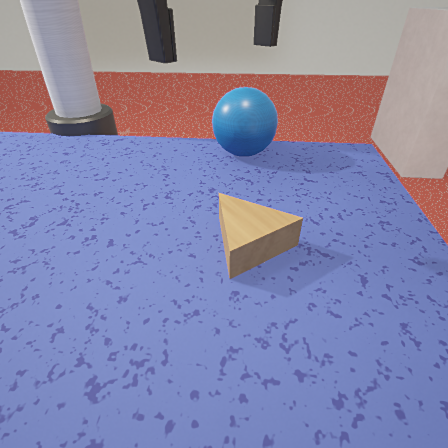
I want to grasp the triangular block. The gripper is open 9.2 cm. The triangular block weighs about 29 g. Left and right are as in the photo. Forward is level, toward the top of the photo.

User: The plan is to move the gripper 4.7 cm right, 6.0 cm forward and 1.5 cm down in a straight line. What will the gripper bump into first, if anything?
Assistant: Nothing
